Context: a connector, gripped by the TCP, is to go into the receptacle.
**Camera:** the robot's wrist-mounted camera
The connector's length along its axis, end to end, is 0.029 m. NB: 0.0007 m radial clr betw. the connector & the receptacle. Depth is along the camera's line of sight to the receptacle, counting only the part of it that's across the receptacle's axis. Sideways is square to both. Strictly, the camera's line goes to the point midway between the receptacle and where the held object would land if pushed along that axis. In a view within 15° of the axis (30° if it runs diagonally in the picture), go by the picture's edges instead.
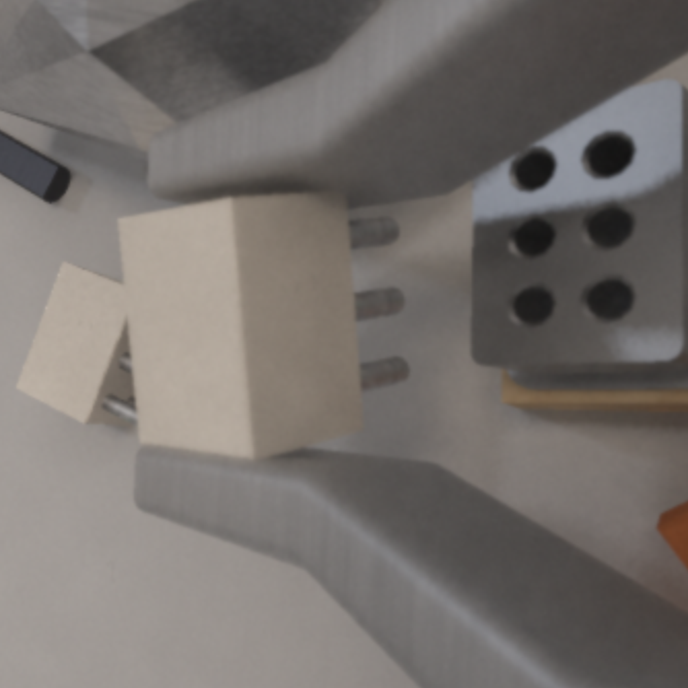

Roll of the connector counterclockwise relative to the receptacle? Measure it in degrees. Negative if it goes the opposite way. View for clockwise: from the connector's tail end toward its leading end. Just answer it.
-3

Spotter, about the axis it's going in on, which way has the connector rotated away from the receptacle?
Clockwise

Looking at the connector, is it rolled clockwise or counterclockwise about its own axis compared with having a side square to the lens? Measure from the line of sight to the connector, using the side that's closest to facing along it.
clockwise

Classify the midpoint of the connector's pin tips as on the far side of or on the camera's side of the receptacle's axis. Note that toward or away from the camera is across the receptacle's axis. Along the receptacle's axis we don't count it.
far side

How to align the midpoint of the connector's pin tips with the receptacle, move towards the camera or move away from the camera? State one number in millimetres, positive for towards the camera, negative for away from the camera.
12.8

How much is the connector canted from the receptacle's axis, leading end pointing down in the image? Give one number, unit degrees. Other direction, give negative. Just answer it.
-14

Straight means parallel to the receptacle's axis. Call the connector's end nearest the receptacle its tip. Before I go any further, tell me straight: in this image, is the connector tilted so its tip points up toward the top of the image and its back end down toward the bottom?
Yes

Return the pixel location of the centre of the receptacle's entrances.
(568, 231)

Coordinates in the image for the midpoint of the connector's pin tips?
(363, 302)

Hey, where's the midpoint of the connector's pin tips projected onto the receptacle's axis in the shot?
(511, 209)

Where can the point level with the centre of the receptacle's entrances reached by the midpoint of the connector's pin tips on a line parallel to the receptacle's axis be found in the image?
(423, 315)

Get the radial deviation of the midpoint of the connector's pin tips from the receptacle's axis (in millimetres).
19.0
